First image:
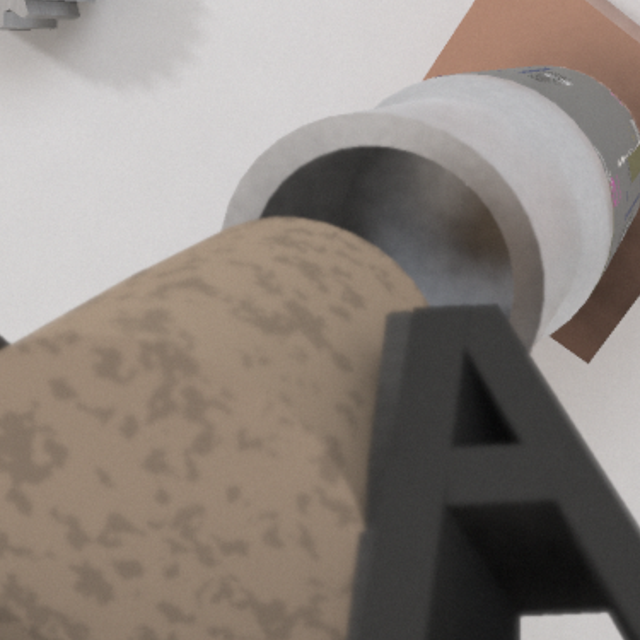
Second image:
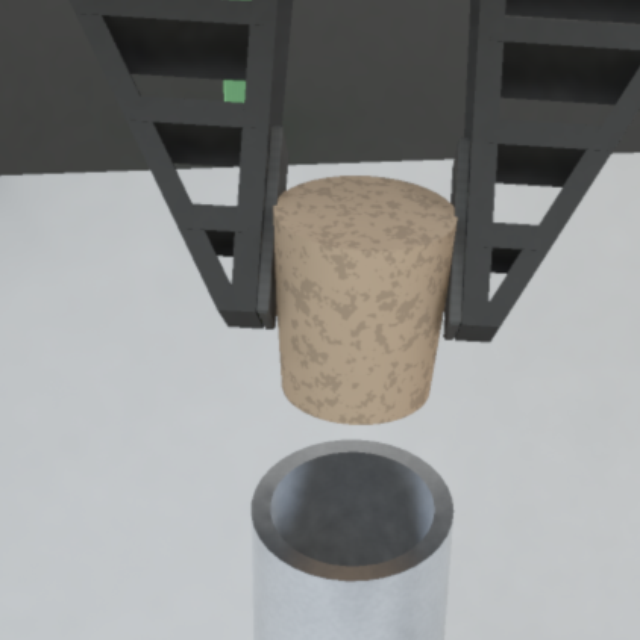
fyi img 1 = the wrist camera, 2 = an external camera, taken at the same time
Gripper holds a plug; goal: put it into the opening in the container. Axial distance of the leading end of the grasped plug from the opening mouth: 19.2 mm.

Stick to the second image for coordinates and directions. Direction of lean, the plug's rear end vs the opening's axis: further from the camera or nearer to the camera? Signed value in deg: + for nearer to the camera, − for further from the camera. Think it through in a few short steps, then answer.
Leading end at [356, 385]
20 mm back along its center line: [364, 240]
If it were straight, that would be at [359, 252]
The difference has a component of 13.8 px further from the camera
At about 4.73 px/mm, that's 13.8 / 4.73 = 2.9 mm
Its rear end leans asin(2.9 / 20) = 8° that way, so its leading end points nearer to the camera
So: -8

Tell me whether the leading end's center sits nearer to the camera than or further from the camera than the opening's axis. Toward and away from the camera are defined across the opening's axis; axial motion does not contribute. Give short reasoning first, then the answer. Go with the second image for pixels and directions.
The second image: leading end at [356, 385], opening at [352, 506]
The first image: leading end at [306, 352], opening at [382, 279]
Let g be the gap along the axis, d the offset away from the second image's camera, and s the offset to the right in the second image
s ≈ 0.0 mm
In the second image it looks 14.8 mm out along the axis: 0.73 g + 0.69 d = 14.8
In the first image it looks 1.1 mm across the axis (down is positive): 0.89 d - 0.46 s = 1.1
Solving: g = 19.1 mm, d = 1.2 mm
So: Further
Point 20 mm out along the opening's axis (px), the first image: [298, 336]
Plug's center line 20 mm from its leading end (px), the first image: [177, 502]
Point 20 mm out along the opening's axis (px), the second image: [356, 386]
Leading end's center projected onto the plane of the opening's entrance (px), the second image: [353, 499]
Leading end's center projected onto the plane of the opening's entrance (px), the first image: [385, 294]

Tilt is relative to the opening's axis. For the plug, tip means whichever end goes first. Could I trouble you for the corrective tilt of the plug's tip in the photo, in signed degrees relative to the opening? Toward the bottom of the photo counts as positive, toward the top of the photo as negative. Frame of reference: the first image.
+8°

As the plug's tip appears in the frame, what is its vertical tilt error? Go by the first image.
Tip tilted up
